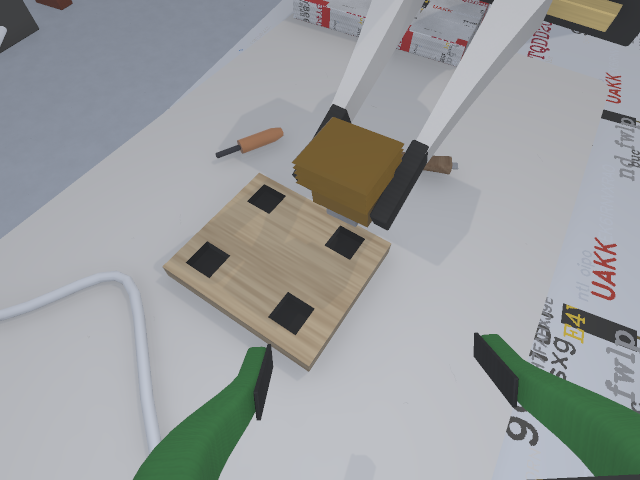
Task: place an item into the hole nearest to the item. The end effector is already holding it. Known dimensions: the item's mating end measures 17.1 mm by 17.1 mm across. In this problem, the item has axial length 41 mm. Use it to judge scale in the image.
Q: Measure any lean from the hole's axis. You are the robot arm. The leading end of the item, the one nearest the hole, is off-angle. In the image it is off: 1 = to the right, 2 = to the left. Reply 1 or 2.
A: 1
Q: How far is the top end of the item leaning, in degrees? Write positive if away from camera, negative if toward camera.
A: -2°
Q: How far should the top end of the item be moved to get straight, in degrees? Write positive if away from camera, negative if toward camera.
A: +2°
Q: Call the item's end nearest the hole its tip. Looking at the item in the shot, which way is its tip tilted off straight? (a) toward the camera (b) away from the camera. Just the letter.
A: b
